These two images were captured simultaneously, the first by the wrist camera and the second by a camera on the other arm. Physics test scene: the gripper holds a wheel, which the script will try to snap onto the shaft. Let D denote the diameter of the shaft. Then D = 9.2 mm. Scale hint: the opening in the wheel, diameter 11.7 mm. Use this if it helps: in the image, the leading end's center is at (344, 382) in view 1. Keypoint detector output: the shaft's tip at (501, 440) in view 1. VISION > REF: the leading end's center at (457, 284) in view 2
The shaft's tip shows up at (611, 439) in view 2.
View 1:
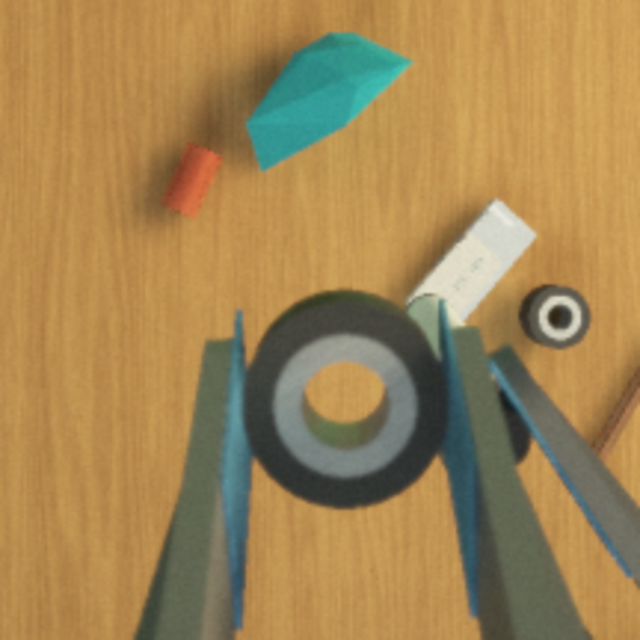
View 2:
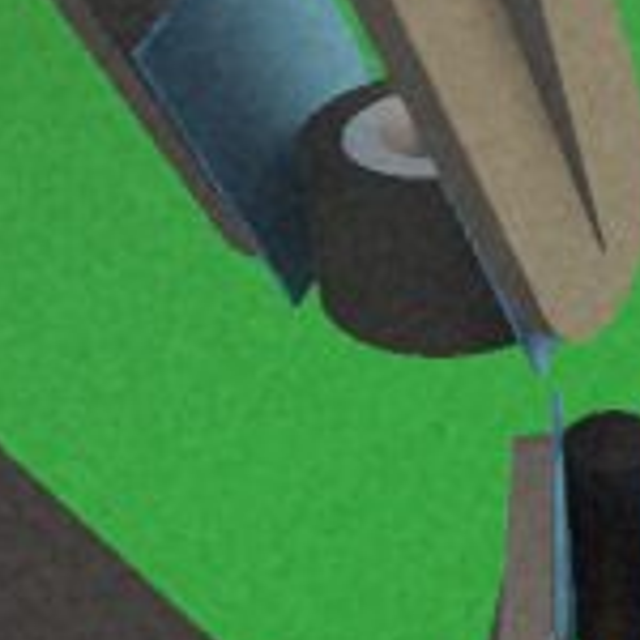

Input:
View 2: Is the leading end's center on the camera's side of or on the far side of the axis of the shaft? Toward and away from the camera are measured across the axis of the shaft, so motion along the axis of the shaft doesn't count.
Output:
far side
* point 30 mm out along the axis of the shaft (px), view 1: (532, 493)
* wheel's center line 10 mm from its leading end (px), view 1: (344, 395)
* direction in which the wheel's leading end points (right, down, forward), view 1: [0.00, -0.03, 1.00]
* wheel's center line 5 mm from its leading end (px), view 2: (453, 241)
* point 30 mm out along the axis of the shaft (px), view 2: (593, 152)
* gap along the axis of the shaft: 4.8 mm
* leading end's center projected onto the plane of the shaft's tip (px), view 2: (462, 323)
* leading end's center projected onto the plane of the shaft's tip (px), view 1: (344, 377)
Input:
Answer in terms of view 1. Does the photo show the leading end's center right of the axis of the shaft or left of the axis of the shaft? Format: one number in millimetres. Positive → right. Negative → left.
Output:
-23.5
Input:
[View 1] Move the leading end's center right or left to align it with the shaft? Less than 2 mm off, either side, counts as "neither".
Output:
right
